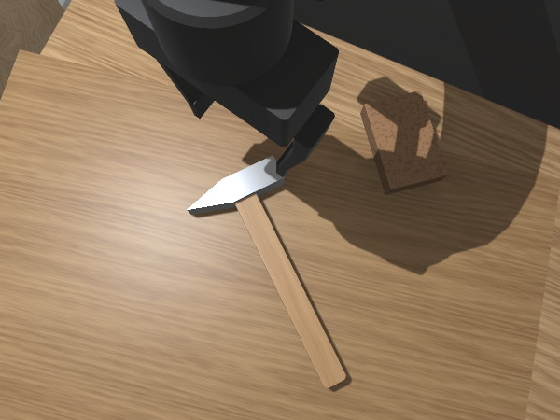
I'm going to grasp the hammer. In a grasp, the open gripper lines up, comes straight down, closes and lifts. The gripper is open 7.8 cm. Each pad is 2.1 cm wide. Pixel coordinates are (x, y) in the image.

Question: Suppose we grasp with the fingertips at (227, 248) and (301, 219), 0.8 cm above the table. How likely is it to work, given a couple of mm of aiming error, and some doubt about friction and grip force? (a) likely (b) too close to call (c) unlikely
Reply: a
